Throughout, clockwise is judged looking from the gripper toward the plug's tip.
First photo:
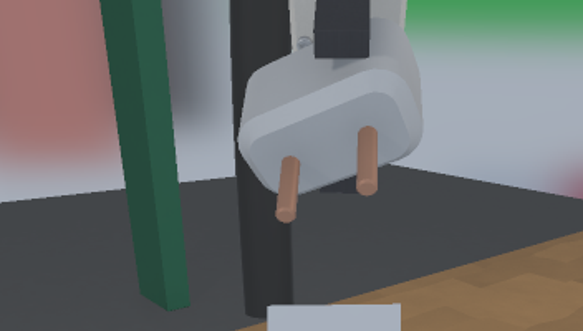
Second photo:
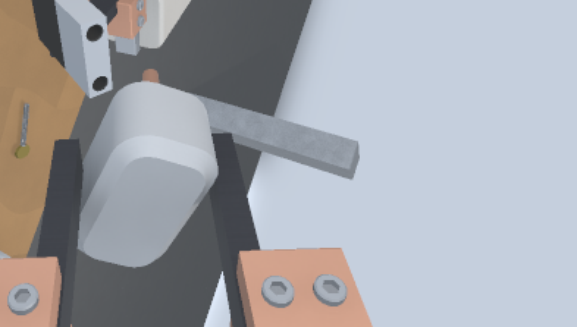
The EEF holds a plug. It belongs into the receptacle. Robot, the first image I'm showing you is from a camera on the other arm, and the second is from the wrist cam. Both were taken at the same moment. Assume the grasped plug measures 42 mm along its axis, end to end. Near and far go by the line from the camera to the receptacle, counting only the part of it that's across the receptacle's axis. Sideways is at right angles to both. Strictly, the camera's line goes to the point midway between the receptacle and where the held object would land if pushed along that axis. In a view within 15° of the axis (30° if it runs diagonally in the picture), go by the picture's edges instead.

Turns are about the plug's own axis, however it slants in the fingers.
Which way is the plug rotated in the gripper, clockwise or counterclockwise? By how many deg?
24.2 deg clockwise
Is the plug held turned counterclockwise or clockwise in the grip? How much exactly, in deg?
24.2 deg clockwise
